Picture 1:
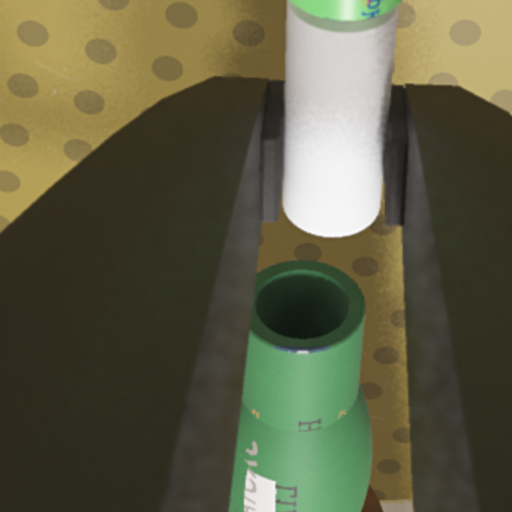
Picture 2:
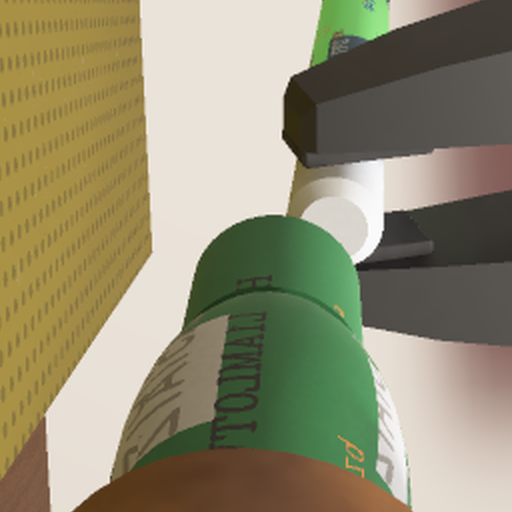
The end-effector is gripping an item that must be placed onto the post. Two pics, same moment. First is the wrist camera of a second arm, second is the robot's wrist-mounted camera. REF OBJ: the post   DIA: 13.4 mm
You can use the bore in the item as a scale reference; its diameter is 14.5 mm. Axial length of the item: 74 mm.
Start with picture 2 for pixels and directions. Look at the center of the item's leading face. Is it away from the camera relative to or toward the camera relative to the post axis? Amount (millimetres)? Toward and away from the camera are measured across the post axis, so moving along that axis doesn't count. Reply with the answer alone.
2.6 mm toward
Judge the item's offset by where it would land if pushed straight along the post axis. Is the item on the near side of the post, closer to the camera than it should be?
Yes
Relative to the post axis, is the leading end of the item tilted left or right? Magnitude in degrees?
2.6 deg left
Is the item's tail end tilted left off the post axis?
No
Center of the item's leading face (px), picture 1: (302, 303)
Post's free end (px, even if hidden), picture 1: (330, 211)
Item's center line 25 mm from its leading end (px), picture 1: (297, 407)
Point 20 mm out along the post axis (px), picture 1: (325, 306)
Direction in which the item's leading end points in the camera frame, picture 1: [0.08, -0.77, -0.63]
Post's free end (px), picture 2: (333, 228)
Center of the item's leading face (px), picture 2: (275, 291)
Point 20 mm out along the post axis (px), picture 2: (327, 295)
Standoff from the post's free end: 26.3 mm
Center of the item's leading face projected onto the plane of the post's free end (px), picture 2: (291, 204)
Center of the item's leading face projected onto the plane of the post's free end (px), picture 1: (307, 181)
